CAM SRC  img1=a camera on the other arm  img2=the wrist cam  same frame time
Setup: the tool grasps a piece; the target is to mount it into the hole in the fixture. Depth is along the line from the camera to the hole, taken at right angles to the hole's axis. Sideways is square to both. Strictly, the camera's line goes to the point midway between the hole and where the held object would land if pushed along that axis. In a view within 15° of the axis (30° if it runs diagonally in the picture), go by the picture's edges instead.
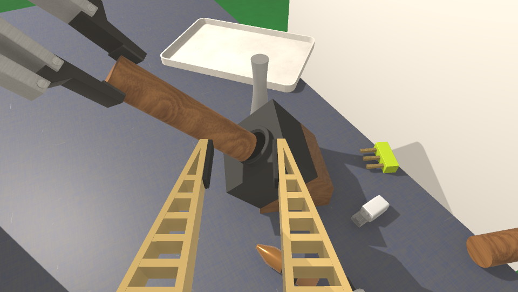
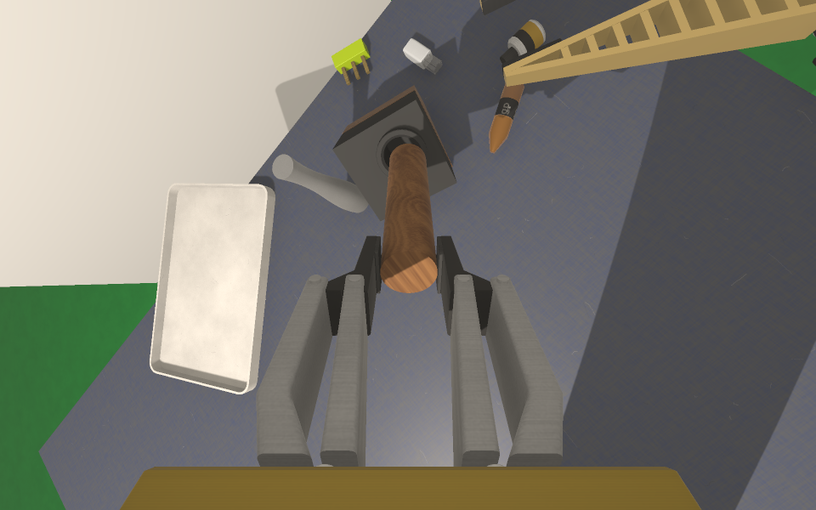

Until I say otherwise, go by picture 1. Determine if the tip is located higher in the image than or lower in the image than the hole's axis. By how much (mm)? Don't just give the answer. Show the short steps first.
Tip at [246, 147], hole at [252, 144]
Gap along the axis ≈ 3.4 mm
Pushed straight in, it lands at [248, 149]
Its miss has a component of 5.8 px down in the image
Scale that way ≈ 1.09 px/mm
Offset = 5.8 / 1.09 = 5.3 mm
Answer: Lower, 5.3 mm

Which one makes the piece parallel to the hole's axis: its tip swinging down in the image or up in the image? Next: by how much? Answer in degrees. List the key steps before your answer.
Tip at [246, 147]
50 mm back along its center line: [200, 122]
If it were straight, that would be at [204, 120]
The difference has a component of 3.7 px down in the image
At about 1.23 px/mm, that's 3.7 / 1.23 = 3.0 mm
Its rear end leans asin(3.0 / 50) = 3° that way, so its tip points up in the image
Answer: Down, 3°

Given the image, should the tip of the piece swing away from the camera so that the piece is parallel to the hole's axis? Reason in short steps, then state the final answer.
If it were straight, the piece would be seen about 52° from end-on
It's seen about 59° from end-on
Its rear end leans 59 - 52 = 7° away from the camera, so its tip points toward the camera
Answer: Yes
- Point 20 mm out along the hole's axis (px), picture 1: [237, 134]
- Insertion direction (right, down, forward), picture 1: [0.64, 0.45, 0.63]
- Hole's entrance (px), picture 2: [401, 156]
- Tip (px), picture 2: [407, 161]
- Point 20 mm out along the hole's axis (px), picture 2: [401, 164]
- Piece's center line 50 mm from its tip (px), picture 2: [408, 195]
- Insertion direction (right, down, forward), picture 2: [0.00, -0.54, 0.84]
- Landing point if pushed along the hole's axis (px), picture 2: [407, 159]

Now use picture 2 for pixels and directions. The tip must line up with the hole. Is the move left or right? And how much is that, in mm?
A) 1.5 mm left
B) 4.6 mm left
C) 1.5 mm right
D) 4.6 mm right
B

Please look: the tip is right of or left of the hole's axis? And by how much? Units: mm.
Right, 4.6 mm
